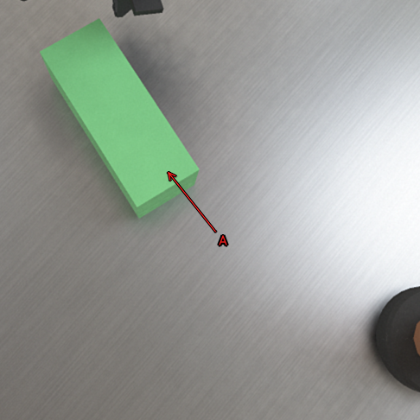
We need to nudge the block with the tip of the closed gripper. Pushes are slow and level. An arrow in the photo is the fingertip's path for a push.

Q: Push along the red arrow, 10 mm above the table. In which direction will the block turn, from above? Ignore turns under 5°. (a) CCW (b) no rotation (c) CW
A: b
